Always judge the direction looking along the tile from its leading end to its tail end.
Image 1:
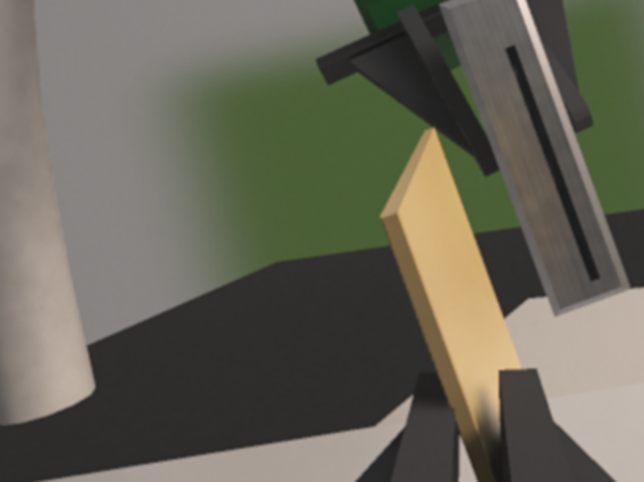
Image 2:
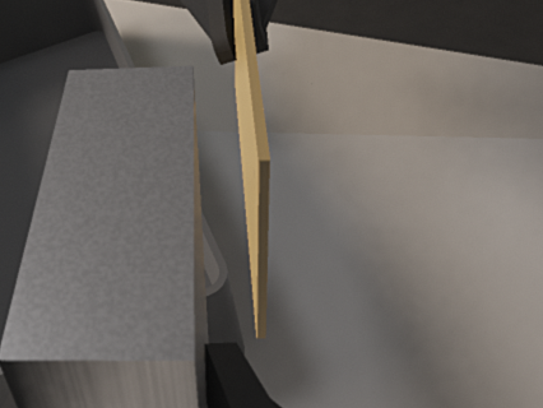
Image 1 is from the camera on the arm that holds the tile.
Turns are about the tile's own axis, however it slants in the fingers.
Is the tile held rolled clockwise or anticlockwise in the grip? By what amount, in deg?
18° clockwise
